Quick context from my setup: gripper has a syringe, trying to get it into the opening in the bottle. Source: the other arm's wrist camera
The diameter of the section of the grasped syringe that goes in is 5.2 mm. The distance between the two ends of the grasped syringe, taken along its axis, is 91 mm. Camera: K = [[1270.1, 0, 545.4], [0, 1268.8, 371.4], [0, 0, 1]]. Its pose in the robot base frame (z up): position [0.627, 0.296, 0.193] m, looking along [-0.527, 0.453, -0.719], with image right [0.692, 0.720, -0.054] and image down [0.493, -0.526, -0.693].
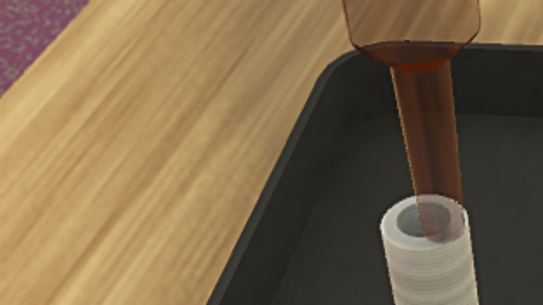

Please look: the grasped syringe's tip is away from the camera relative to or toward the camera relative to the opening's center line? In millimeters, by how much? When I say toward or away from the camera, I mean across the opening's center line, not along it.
toward, 3.7 mm
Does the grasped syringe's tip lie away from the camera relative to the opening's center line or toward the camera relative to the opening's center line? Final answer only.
toward
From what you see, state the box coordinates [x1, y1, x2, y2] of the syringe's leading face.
[422, 215, 465, 243]
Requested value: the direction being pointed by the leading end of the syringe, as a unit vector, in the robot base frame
[0.00, 0.00, -1.00]
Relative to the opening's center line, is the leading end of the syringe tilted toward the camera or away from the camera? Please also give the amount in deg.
0°
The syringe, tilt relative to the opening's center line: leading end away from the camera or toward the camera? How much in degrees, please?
0°
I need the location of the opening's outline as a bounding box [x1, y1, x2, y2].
[396, 201, 451, 237]
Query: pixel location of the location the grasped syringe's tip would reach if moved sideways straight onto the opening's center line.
(422, 208)
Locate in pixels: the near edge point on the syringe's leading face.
(446, 242)
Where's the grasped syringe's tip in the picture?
(444, 229)
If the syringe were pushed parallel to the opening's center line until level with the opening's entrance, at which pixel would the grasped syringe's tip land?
(445, 239)
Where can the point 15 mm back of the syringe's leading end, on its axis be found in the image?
(425, 99)
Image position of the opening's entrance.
(423, 219)
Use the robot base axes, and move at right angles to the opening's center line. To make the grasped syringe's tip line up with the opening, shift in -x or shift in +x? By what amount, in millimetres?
-x, 4.1 mm
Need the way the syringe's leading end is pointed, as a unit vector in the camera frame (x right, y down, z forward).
[0.05, 0.69, 0.72]
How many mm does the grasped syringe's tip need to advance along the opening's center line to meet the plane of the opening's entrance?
1.4 mm
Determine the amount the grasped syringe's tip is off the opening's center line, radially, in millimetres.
4.1 mm
